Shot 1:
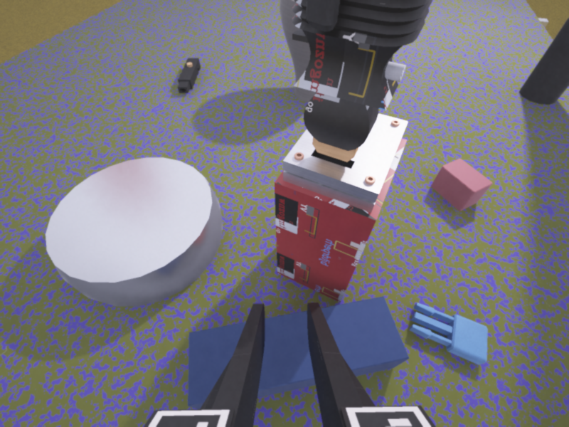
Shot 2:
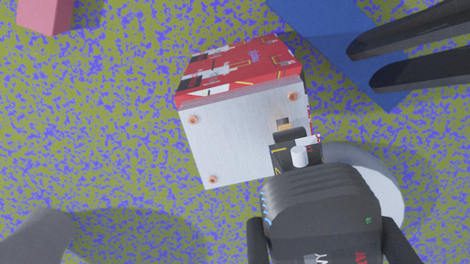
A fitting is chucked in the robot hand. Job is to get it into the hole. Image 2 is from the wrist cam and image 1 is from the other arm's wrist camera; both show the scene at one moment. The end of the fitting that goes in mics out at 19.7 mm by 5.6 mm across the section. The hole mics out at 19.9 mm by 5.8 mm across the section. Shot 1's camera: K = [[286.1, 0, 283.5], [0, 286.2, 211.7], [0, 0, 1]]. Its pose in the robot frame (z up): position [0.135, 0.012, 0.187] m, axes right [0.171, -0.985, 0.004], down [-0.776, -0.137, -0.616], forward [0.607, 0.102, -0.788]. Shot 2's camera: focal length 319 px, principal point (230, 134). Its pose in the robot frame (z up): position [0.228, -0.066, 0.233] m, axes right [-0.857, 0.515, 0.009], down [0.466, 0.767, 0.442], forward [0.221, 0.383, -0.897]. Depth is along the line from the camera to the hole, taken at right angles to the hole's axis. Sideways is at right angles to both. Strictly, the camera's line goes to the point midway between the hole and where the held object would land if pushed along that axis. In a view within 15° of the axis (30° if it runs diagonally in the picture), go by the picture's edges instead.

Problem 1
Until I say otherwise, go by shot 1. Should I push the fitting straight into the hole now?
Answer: Yes. It's lined up and straight, so slide it straight in.

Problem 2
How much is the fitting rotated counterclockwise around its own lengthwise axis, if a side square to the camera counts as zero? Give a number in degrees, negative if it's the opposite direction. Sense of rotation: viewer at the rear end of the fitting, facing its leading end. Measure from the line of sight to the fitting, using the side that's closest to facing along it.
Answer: -13.9

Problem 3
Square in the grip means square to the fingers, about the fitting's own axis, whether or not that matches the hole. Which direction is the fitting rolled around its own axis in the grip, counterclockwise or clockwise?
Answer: counterclockwise
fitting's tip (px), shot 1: (333, 154)
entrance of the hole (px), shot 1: (332, 158)
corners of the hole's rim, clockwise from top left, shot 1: (315, 148), (355, 161), (351, 169), (310, 155)
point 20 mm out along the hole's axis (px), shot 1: (339, 121)
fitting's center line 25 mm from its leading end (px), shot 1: (342, 104)
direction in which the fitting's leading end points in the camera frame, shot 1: [-0.01, 0.61, 0.79]
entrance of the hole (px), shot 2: (285, 137)
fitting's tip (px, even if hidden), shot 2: (286, 139)
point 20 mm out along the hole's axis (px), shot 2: (293, 158)
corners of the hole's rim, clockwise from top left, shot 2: (275, 119), (288, 117), (294, 153), (283, 156)
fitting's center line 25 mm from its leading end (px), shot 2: (296, 167)
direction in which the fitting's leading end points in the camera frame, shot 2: [-0.01, -0.44, 0.90]
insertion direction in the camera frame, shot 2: [-0.01, -0.44, 0.90]
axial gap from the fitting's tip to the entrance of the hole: 2.4 mm
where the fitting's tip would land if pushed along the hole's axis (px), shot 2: (285, 137)
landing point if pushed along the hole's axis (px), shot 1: (332, 158)
